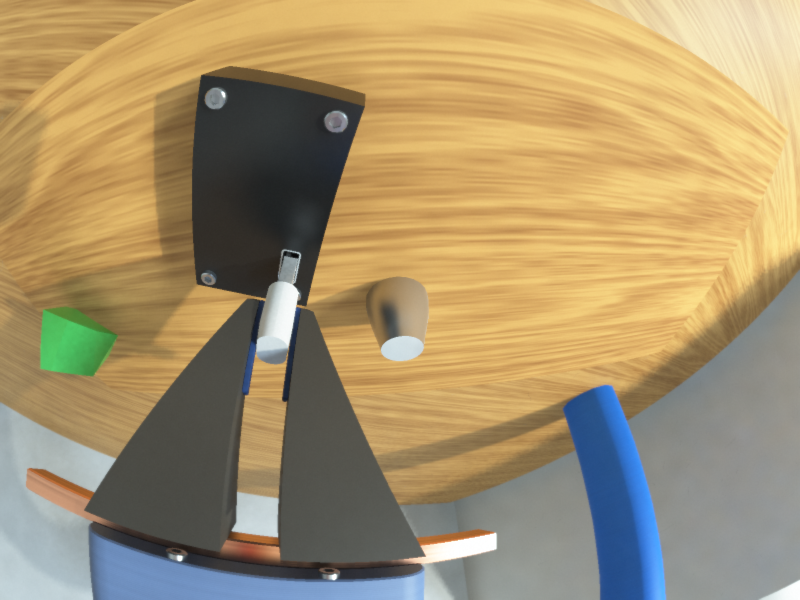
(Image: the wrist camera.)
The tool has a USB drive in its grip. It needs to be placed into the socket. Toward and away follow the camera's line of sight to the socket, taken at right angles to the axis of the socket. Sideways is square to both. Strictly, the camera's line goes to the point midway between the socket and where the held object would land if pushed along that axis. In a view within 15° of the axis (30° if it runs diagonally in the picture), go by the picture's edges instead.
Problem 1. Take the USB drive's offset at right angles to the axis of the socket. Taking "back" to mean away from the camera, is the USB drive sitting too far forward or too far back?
too far back

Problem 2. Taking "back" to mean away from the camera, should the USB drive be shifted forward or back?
forward

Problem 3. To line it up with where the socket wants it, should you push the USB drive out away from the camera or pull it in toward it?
Pull in

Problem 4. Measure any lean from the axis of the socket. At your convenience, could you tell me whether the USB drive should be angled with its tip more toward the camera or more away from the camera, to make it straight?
Away

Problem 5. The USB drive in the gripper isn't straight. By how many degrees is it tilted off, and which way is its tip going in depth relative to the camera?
3°, tip toward the camera
